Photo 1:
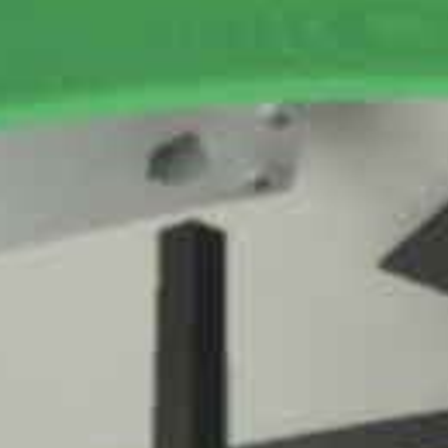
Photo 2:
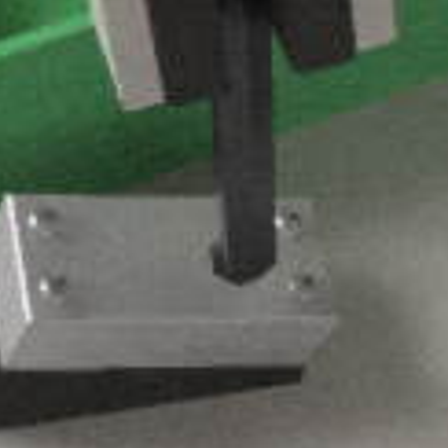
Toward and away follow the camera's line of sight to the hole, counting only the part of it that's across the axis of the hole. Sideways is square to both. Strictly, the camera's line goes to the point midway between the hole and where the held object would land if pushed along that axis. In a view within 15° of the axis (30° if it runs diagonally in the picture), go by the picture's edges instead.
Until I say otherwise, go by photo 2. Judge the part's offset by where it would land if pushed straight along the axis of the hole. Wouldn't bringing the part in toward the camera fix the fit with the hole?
No
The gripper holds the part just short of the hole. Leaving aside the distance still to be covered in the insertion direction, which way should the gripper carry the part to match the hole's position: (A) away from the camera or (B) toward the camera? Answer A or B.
A
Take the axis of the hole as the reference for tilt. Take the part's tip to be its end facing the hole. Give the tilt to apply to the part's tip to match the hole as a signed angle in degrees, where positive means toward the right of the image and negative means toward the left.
-17°
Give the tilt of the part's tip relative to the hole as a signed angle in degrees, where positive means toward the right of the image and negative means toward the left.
+17°
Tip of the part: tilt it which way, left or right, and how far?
17° to the left
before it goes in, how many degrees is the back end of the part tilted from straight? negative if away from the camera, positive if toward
+14°
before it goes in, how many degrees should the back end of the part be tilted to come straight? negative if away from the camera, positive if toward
-14°
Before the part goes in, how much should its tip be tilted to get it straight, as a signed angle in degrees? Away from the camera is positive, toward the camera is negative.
-14°
